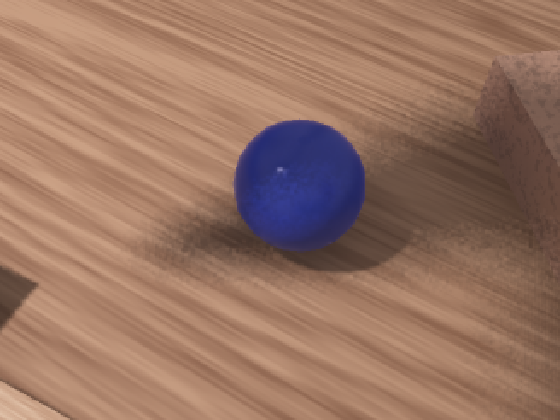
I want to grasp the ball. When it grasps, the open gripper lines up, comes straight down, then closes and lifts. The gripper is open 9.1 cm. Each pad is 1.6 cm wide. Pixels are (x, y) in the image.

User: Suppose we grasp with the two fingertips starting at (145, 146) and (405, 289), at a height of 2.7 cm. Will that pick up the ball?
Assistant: No.
